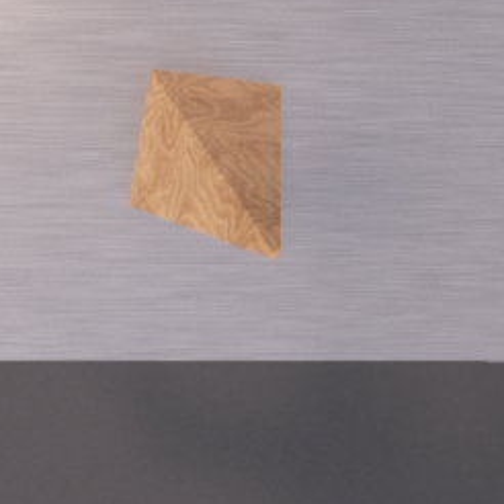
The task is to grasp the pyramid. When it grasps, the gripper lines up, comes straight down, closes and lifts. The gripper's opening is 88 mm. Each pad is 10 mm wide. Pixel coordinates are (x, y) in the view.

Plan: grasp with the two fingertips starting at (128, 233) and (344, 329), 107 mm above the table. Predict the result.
The fingers miss it, and close on air.
